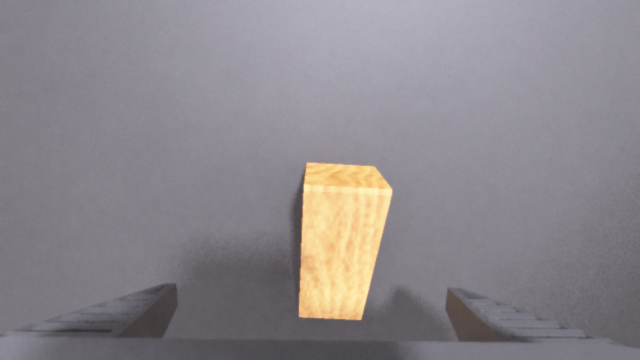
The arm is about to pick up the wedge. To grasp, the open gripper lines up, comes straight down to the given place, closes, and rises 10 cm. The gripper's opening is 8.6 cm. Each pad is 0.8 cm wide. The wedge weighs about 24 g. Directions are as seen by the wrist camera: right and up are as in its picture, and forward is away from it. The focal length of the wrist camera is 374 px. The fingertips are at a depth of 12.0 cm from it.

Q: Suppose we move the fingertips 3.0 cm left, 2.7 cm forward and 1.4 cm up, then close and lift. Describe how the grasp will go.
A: A finger hits the wedge on the way in.

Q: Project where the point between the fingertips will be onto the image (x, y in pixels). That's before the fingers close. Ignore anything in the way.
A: (237, 238)

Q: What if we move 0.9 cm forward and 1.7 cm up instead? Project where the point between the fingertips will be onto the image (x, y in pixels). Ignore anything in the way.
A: (312, 239)

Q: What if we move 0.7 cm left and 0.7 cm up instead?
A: (290, 274)

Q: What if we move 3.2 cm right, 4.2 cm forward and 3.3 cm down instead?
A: (387, 341)

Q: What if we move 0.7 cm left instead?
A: (290, 296)

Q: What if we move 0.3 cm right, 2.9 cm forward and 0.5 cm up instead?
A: (321, 262)
